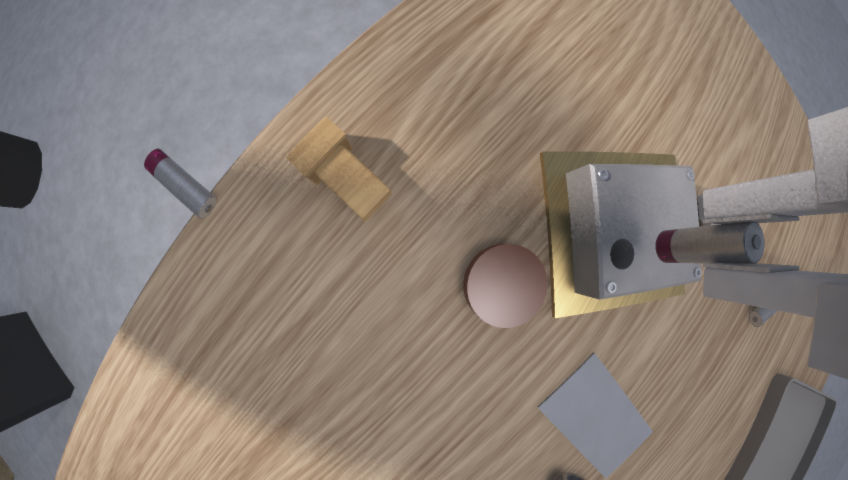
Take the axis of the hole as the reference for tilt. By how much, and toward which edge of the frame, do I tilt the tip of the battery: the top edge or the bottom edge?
2.1° toward the top edge
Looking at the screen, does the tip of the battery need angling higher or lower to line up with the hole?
Higher
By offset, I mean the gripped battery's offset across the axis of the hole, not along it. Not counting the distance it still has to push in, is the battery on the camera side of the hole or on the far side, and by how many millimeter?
On the far side, 9.5 mm.
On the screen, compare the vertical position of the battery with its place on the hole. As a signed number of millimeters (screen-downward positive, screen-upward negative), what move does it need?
+4.0 mm
